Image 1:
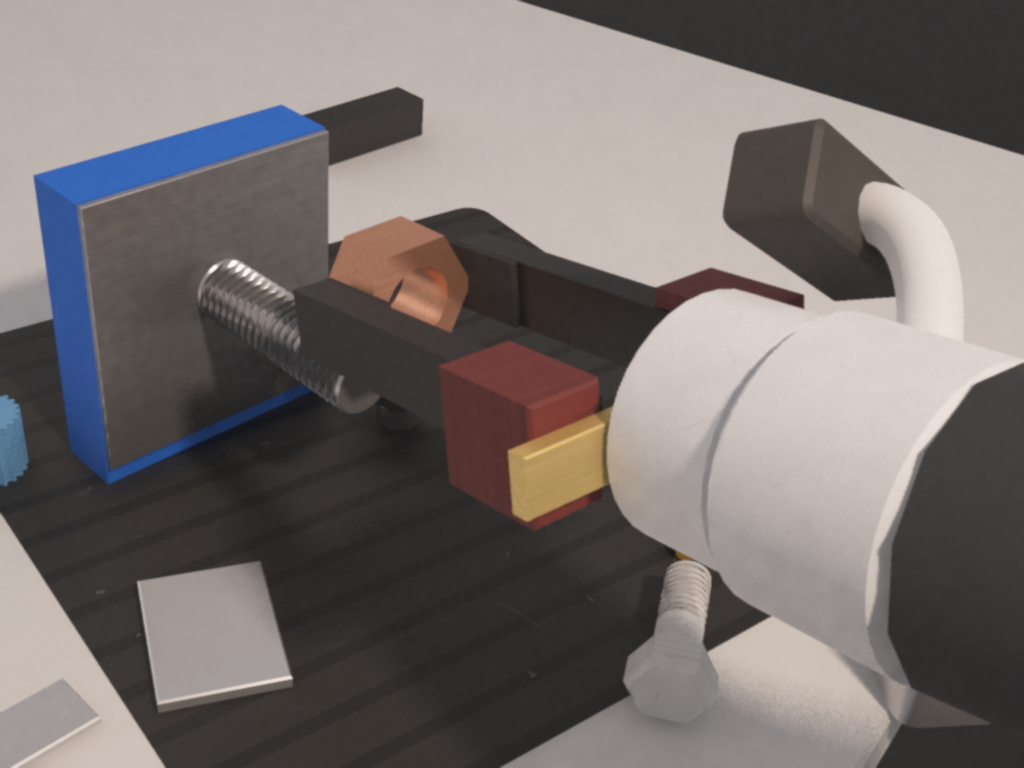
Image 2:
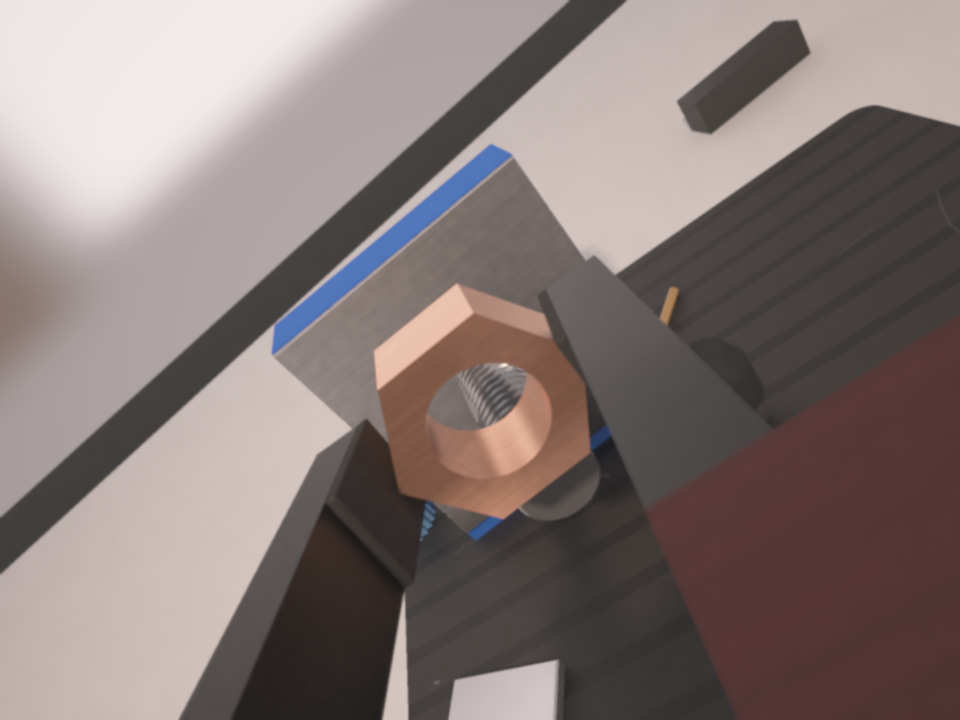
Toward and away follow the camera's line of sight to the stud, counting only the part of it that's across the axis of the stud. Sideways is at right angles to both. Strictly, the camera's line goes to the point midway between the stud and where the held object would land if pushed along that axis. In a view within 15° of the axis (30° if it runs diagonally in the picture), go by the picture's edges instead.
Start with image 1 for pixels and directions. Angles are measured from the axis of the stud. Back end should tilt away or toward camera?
away

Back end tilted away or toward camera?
toward

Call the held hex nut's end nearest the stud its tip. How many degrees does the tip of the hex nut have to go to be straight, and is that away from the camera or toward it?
4°, toward the camera

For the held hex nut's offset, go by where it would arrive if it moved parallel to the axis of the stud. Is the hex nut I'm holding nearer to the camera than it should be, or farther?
It's nearer than it should be.

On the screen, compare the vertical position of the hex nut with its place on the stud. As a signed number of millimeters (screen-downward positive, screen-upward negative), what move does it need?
+29 mm

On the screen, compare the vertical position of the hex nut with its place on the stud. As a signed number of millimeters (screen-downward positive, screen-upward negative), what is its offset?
-29 mm

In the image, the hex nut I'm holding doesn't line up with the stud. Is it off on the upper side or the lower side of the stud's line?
upper

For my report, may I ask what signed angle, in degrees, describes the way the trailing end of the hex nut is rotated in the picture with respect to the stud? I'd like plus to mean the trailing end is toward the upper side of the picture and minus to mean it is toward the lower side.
+3°

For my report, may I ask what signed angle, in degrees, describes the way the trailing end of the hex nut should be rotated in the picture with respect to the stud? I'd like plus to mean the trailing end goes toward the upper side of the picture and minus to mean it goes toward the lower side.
-3°

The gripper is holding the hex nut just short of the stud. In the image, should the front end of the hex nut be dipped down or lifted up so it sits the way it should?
up
